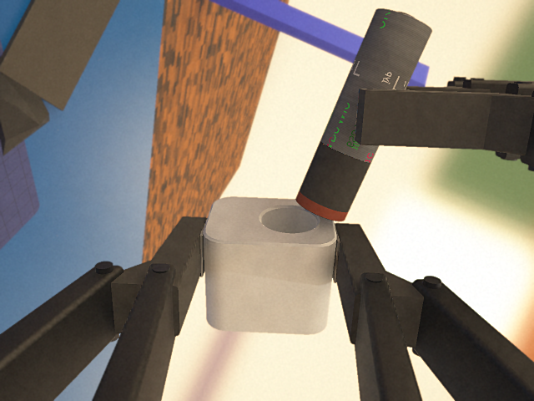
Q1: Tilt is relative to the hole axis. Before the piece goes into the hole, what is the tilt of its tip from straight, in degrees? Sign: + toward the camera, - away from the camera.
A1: +11°

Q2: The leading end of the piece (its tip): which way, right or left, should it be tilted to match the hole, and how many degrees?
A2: Right, 19°

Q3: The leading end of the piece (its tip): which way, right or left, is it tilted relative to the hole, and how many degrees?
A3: Left, 19°

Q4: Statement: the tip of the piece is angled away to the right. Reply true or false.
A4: false

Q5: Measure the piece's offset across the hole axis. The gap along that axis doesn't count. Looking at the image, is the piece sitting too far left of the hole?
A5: No

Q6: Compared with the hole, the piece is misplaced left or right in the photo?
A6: Right
